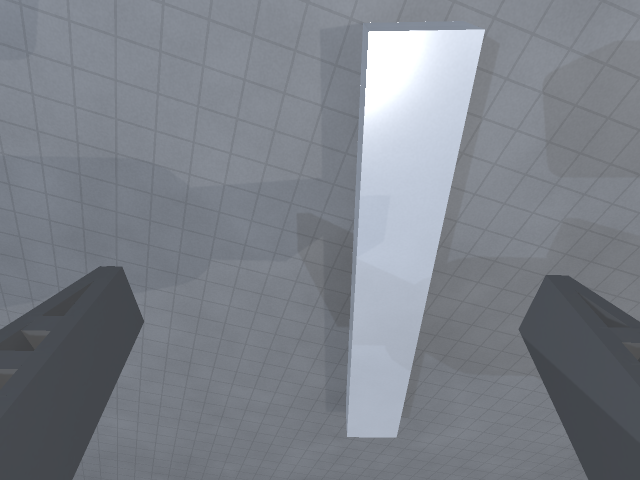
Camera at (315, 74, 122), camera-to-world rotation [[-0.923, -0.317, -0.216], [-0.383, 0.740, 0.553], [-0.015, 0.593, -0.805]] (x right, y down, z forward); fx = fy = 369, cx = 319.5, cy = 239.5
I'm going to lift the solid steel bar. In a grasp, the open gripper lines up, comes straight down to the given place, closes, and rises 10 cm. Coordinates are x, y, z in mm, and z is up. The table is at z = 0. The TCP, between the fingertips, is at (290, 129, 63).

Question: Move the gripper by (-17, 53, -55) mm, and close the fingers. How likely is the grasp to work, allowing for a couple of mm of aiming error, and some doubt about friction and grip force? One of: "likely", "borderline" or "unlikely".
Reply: borderline

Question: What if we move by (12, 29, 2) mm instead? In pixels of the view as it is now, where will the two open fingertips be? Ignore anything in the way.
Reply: (70, 360) and (419, 368)

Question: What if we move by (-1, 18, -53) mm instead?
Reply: (192, 226) and (435, 230)

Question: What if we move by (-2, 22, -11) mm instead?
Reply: (150, 321) and (465, 328)

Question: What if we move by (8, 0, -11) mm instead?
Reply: (119, 255) and (485, 262)

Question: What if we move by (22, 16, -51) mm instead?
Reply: (125, 204) and (382, 208)
